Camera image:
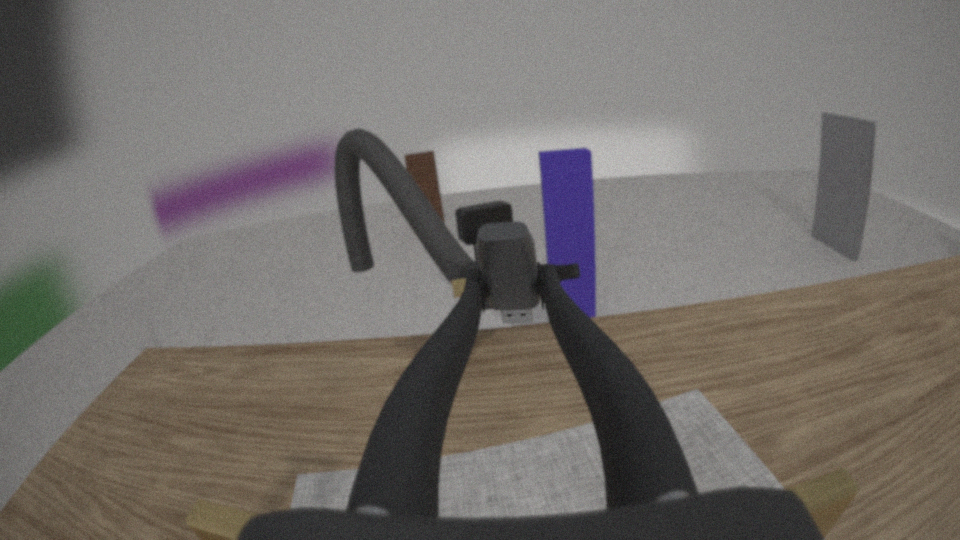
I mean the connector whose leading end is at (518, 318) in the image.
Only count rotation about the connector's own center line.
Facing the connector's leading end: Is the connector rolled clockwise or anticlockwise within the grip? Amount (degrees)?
4° anticlockwise

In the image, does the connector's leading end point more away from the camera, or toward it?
Away

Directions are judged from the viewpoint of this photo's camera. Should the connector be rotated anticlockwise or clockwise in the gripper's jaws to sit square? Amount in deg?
4° anticlockwise

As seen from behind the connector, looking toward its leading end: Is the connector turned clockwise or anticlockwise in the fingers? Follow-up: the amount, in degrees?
4° clockwise
